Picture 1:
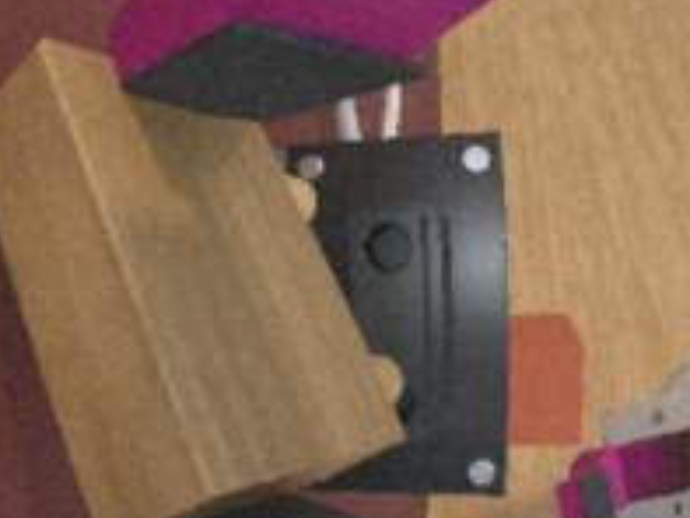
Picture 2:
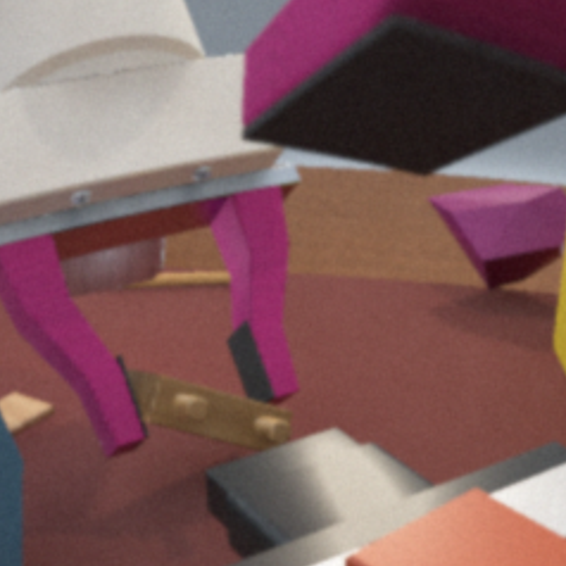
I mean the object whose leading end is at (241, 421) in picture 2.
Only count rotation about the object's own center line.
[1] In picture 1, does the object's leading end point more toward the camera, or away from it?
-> Away

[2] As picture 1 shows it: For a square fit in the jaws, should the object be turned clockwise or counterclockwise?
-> Clockwise
